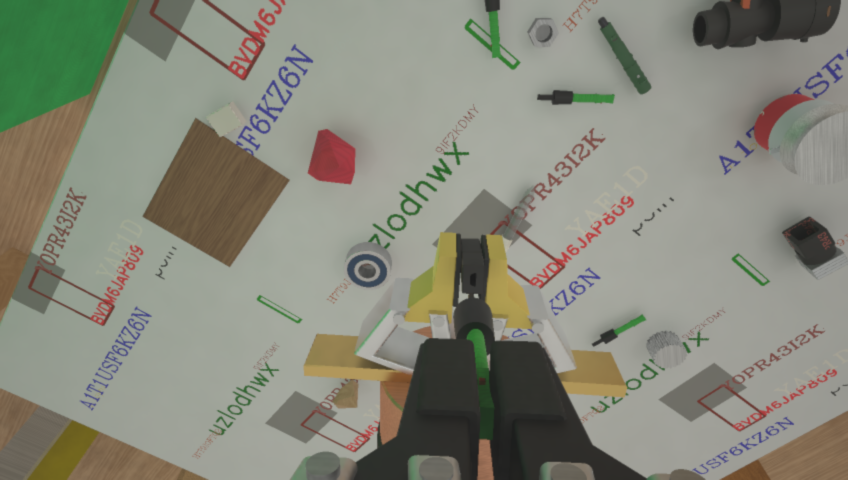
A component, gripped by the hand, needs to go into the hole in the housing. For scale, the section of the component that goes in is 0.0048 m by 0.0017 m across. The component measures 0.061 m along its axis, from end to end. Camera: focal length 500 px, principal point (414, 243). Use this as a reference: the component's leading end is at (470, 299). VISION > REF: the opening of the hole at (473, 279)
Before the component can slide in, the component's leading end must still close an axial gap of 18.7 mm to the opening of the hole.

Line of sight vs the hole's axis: 21°
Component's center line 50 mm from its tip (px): (481, 390)
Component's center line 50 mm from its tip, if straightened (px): (479, 394)
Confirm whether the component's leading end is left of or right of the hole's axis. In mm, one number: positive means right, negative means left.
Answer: -1
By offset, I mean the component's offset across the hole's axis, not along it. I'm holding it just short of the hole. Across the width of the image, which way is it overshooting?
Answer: To the left.
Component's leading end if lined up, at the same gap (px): (475, 301)
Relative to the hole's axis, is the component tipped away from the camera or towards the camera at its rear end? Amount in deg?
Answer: Towards, 1°
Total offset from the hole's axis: 2 mm
